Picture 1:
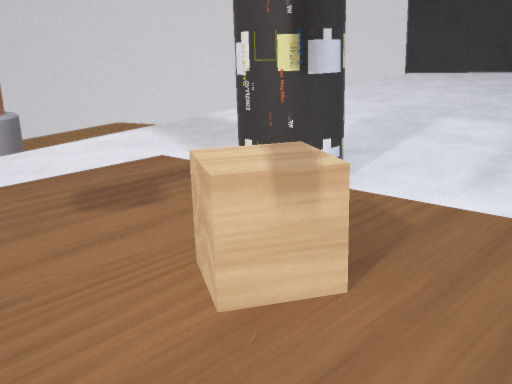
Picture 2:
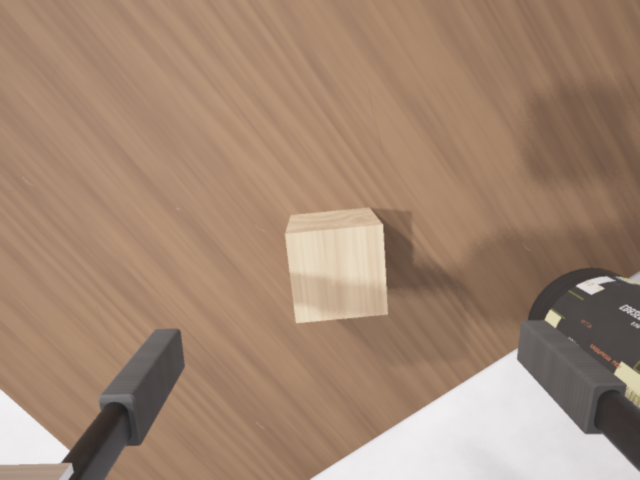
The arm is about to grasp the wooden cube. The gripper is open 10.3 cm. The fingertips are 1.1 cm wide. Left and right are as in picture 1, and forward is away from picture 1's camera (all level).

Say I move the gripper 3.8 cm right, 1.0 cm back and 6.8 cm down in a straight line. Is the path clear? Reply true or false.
true
